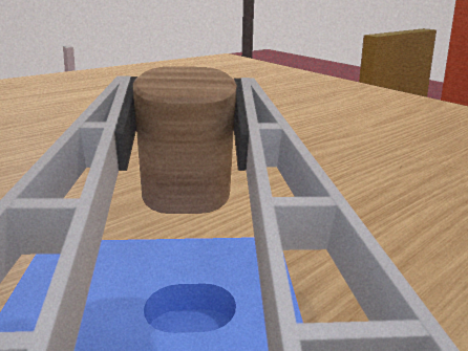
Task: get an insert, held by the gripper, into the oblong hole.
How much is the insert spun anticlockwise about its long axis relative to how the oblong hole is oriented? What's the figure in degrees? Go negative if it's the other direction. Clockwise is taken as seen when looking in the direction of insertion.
0.2
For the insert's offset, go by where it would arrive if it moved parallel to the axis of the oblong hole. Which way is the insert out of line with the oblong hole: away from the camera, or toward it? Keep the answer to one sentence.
It is out of line toward the camera.
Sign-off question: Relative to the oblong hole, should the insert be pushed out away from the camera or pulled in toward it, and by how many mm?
Out away from the camera, 0.9 mm
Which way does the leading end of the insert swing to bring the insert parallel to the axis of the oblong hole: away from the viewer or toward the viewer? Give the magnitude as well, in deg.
toward, 15.8°
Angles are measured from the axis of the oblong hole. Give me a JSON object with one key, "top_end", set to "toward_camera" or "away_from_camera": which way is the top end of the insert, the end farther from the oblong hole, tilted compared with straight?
{"top_end": "toward_camera"}
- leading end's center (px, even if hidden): (186, 193)
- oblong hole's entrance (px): (190, 306)
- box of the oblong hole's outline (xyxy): [143, 283, 235, 332]
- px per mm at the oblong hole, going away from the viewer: 1.8
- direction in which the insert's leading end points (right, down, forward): [-0.05, 0.86, 0.51]
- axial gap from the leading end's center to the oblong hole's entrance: 49.7 mm
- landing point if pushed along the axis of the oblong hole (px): (187, 308)
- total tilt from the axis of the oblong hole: 15.8°
